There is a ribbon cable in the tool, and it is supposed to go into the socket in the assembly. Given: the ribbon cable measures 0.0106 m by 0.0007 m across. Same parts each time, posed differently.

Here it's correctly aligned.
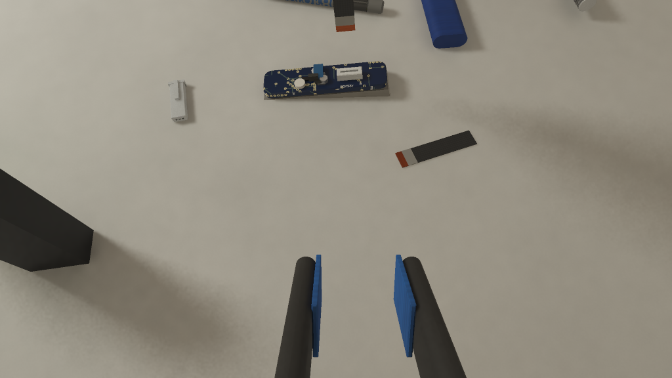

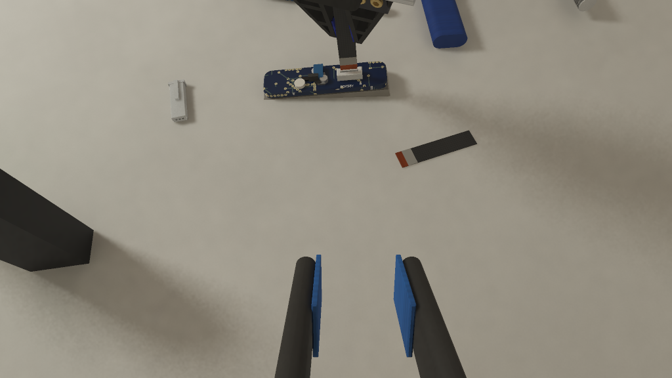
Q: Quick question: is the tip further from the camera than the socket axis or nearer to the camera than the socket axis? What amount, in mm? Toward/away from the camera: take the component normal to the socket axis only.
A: Further, 0.1 mm
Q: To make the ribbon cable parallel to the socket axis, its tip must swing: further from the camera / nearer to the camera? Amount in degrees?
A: 0.0°
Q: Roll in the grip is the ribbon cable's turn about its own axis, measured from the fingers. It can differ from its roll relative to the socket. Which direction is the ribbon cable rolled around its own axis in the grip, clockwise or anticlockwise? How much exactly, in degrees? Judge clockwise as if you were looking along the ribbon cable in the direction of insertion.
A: Anticlockwise, 25.6°
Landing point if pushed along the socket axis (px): (349, 70)
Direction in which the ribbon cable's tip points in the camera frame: [0.10, 0.45, 0.89]

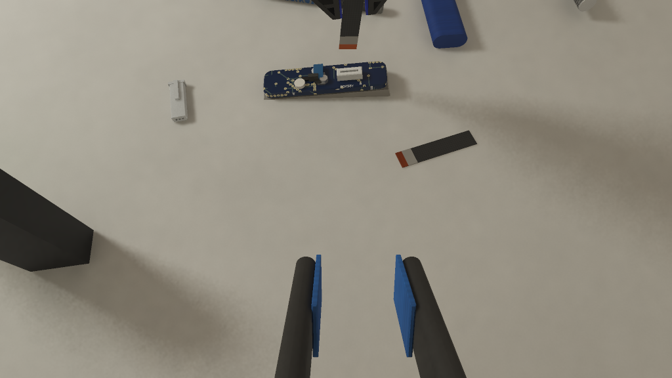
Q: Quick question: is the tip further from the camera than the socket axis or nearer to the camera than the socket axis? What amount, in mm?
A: Further, 2.3 mm
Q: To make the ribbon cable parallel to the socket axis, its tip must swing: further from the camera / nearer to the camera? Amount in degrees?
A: Nearer, 2.5°
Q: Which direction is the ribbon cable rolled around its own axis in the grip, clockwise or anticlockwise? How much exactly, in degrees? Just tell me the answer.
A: Clockwise, 0.2°
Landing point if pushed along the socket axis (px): (349, 68)
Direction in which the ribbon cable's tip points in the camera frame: [-0.07, 0.42, 0.91]

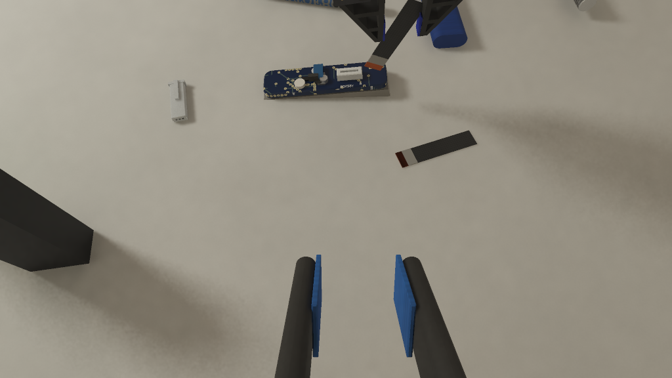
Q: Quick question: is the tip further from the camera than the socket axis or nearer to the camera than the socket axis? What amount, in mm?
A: Nearer, 7.9 mm
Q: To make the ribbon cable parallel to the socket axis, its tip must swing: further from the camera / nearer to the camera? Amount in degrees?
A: Further, 0.1°
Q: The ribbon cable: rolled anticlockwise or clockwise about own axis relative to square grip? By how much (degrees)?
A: Clockwise, 2.5°
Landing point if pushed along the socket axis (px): (372, 78)
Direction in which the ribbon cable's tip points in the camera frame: [-0.39, 0.42, 0.82]

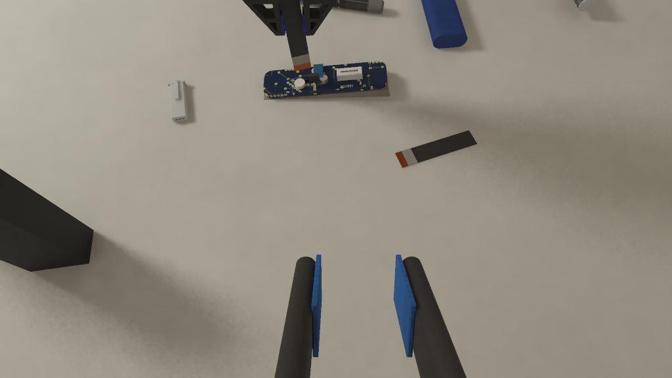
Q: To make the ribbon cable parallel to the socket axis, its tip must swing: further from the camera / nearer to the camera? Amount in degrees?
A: Further, 7.9°
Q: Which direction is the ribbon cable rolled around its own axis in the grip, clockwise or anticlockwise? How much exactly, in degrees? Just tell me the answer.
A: Anticlockwise, 11.9°
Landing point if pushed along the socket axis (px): (304, 76)
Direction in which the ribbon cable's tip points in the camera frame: [0.09, 0.57, 0.82]

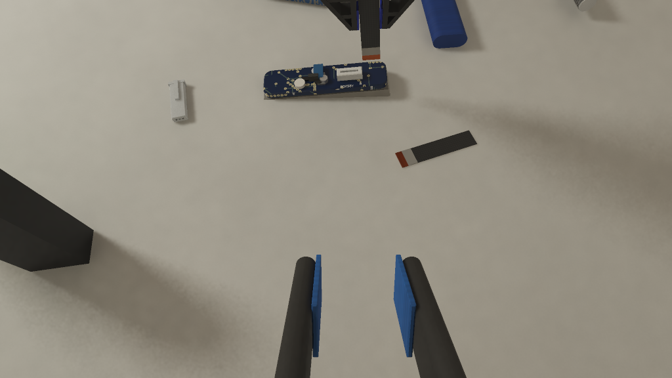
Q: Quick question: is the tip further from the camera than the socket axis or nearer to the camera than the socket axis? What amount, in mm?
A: Nearer, 2.8 mm
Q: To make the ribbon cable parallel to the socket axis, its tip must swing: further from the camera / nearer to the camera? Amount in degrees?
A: Nearer, 2.9°
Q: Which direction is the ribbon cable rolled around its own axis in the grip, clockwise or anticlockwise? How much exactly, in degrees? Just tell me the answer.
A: Anticlockwise, 0.1°
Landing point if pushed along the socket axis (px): (371, 72)
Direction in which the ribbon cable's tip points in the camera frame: [0.11, 0.40, 0.91]

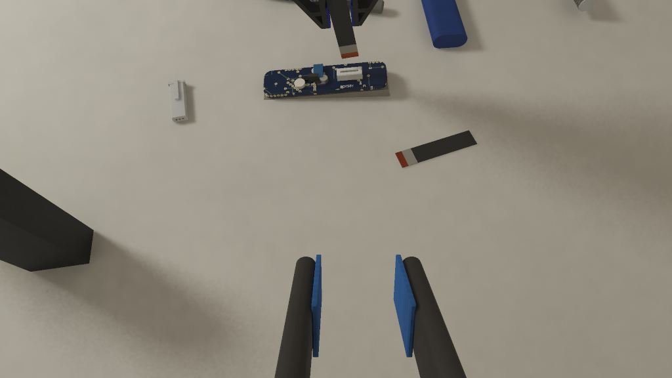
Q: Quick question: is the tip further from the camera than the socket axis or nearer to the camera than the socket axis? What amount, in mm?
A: Further, 4.3 mm
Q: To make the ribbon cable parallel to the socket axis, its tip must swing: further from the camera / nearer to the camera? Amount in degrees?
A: Nearer, 0.4°
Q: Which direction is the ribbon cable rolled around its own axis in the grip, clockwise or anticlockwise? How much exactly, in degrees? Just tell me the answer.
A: 0.0°
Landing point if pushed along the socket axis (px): (351, 65)
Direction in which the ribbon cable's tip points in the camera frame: [0.21, 0.43, 0.88]

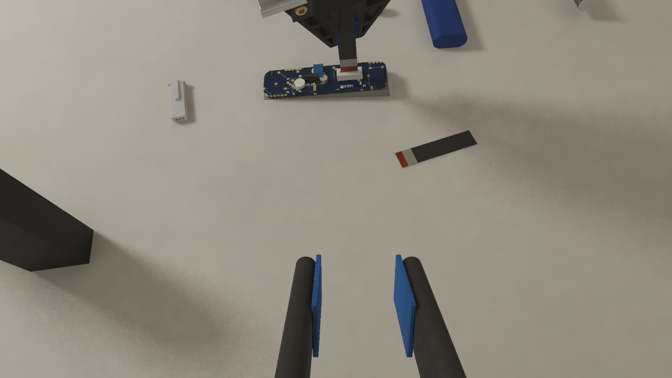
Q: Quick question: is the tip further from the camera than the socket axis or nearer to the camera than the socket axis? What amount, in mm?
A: 0.0 mm
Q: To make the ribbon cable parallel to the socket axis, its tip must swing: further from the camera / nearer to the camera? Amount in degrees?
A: Nearer, 0.1°
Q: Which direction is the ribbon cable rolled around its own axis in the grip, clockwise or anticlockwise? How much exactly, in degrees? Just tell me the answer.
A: Clockwise, 19.3°
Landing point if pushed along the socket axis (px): (349, 70)
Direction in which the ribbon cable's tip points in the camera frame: [0.10, 0.45, 0.89]
